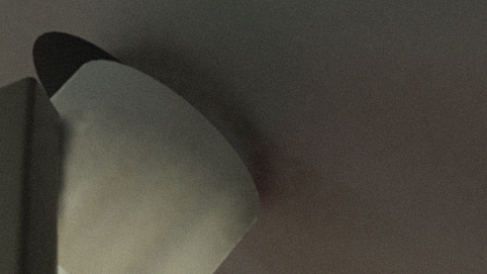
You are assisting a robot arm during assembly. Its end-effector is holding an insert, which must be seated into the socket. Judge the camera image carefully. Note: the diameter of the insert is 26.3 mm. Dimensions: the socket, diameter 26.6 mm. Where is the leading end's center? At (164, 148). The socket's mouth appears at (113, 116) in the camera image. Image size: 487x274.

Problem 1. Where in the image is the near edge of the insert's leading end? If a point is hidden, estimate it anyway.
(201, 114)
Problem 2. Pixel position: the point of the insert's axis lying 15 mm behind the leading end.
(79, 243)
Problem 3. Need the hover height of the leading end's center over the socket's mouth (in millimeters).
2.4 mm
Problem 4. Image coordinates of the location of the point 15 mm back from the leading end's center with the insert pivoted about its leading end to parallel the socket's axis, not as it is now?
(78, 241)
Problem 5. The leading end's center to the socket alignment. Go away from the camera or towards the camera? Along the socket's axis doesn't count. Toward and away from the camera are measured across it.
away
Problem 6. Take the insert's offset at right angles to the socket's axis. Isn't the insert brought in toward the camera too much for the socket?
Yes
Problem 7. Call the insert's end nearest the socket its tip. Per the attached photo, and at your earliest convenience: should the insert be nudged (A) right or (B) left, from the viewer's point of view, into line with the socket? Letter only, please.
B
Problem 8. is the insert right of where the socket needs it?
yes
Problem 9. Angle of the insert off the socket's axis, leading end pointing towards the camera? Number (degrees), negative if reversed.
1
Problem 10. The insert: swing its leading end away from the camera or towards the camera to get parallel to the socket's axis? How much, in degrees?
away, 1 degree
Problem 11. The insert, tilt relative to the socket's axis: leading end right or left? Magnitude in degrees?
left, 1 degree
